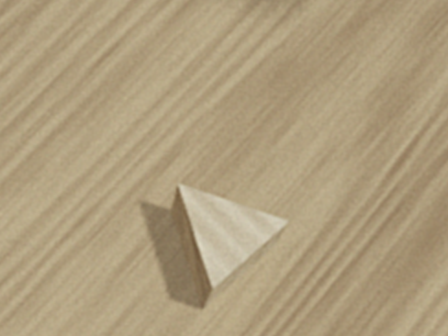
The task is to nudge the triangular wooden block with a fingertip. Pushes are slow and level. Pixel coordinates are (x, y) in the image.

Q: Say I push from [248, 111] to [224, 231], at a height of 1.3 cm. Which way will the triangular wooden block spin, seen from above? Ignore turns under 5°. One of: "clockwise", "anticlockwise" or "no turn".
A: no turn
